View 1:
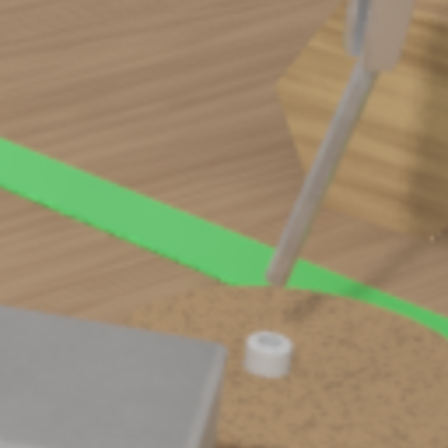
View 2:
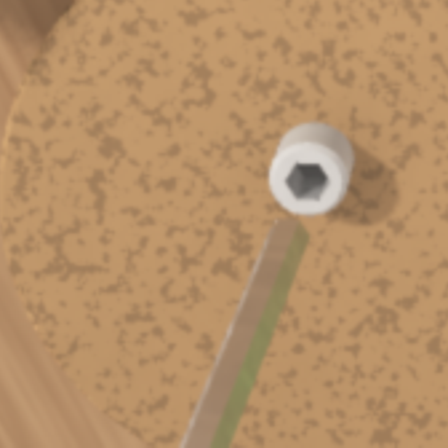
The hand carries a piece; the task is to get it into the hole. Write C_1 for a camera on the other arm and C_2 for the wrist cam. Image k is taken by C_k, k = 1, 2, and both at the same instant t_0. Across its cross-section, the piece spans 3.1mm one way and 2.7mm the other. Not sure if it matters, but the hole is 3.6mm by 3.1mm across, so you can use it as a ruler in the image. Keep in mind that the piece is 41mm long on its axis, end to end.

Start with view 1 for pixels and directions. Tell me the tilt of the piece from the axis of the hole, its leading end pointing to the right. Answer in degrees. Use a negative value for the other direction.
-14

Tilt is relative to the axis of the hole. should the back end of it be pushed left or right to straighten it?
left

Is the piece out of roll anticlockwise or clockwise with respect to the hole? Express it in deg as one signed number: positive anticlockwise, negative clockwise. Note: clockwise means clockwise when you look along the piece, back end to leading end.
-1

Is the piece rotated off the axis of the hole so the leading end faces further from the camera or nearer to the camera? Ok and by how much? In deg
1 deg further

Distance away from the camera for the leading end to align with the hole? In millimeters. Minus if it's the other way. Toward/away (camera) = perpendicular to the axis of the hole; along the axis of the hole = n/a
0
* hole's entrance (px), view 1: [270, 341]
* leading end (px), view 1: [274, 282]
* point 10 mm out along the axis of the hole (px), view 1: [280, 272]
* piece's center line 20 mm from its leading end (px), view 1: [332, 149]
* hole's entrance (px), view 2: [307, 181]
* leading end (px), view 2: [290, 231]
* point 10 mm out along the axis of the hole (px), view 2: [285, 249]
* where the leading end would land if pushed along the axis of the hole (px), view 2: [308, 175]
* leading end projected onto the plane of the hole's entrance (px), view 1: [266, 341]
